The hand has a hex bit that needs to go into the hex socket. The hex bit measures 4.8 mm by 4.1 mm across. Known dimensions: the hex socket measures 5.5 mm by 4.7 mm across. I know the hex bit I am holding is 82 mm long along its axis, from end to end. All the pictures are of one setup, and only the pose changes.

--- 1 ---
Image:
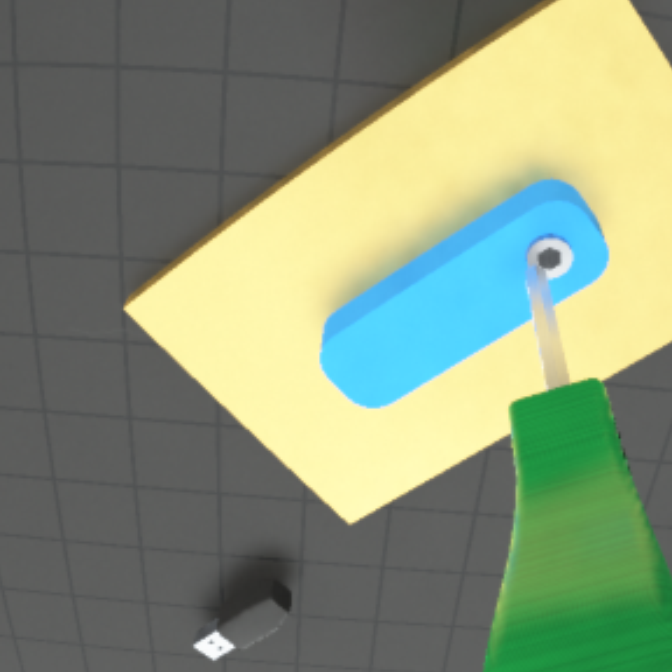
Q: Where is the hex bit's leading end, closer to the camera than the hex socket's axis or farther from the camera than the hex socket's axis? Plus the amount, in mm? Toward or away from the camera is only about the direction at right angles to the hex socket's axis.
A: farther, 1.3 mm

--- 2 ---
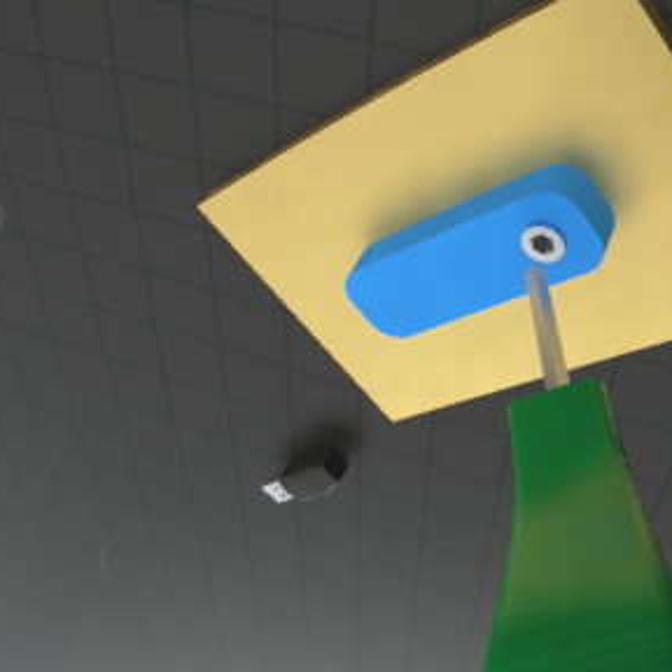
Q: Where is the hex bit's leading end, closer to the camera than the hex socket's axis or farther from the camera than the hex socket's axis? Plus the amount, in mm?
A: farther, 1.2 mm

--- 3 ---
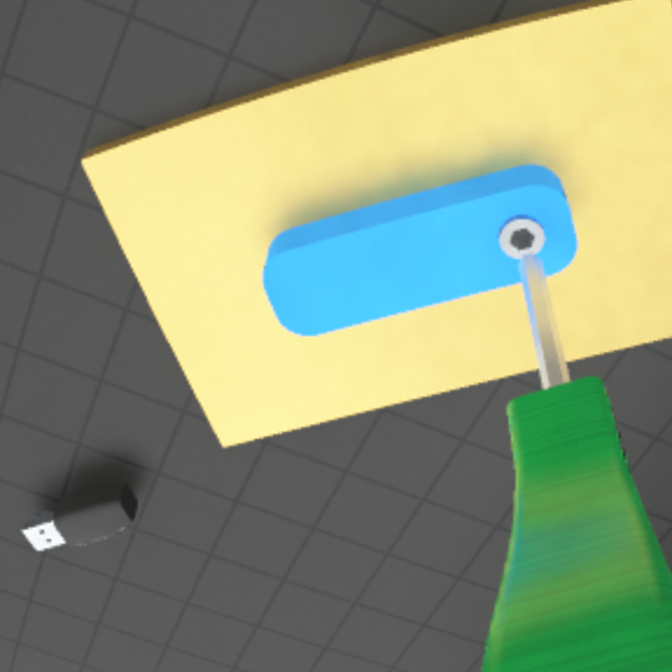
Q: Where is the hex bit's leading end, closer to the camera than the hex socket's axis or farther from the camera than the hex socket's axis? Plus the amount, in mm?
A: farther, 1.2 mm

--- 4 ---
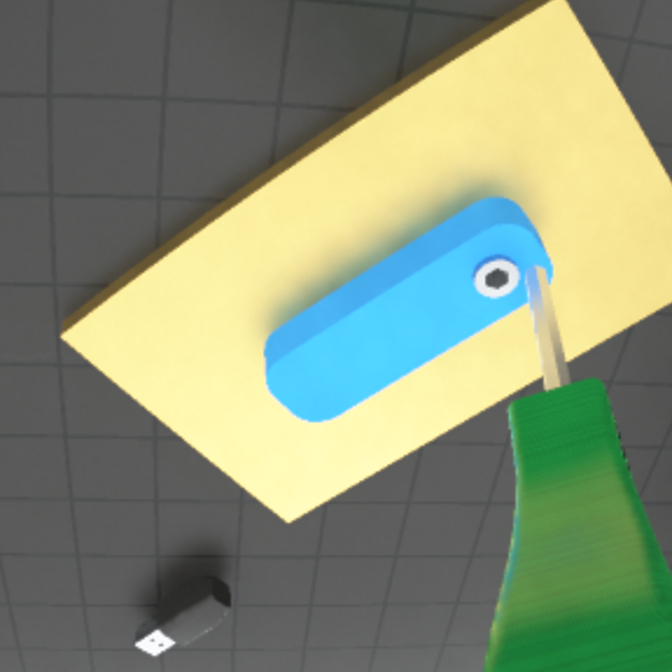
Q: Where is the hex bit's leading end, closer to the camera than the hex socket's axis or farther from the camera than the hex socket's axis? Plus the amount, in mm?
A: closer, 1.1 mm

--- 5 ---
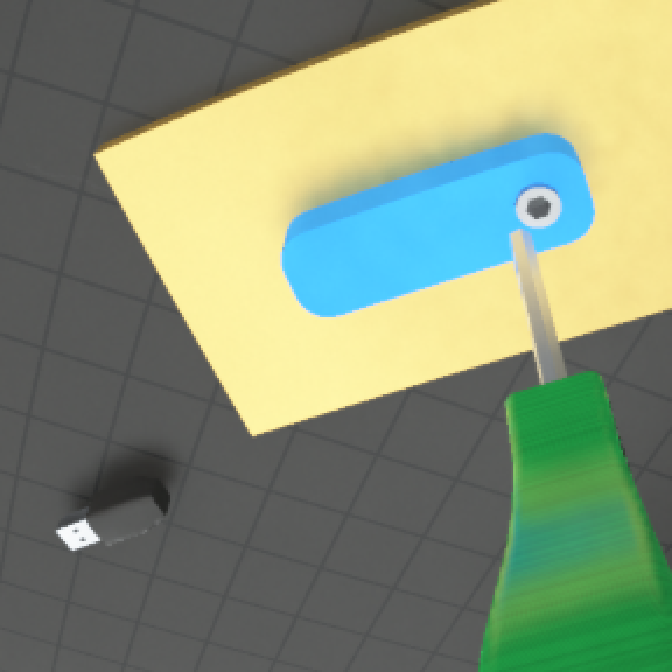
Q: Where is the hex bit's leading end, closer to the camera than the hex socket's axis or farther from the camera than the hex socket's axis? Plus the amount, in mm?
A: farther, 0.4 mm
